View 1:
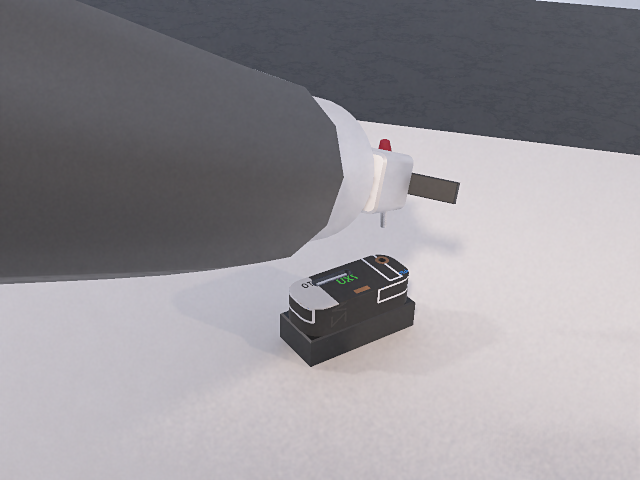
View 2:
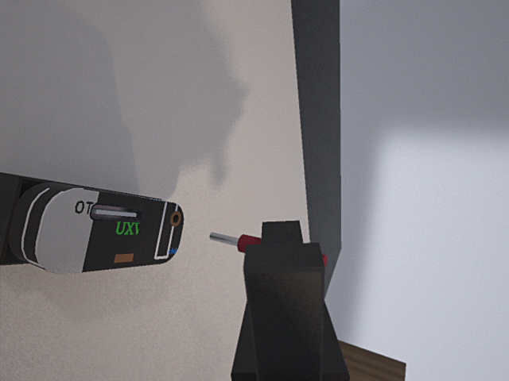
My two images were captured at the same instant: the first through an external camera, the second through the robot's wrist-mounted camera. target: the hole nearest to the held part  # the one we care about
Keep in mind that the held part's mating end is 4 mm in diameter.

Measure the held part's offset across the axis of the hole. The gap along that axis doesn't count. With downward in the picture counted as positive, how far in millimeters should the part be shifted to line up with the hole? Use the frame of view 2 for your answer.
-4.7 mm
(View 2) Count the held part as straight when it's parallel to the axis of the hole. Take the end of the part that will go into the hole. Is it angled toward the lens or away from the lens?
Away from the lens
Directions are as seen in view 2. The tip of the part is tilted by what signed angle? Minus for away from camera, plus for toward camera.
-3°
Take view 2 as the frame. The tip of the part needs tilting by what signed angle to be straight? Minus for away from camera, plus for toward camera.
+3°
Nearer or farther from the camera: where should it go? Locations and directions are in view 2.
farther
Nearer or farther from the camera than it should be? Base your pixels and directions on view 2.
nearer
